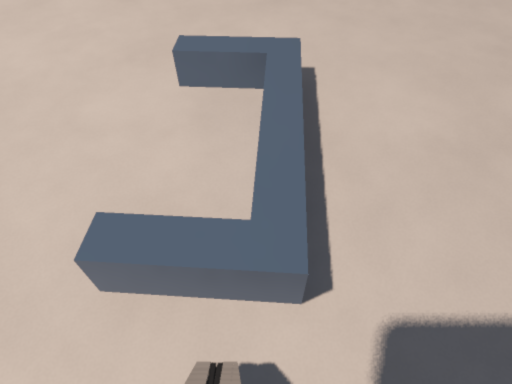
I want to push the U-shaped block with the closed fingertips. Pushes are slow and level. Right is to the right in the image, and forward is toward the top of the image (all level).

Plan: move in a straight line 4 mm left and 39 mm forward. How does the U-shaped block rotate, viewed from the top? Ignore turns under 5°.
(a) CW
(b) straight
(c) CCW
b

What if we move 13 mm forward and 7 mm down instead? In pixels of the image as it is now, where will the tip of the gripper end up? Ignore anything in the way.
(223, 332)

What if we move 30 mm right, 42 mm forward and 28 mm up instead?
(337, 164)
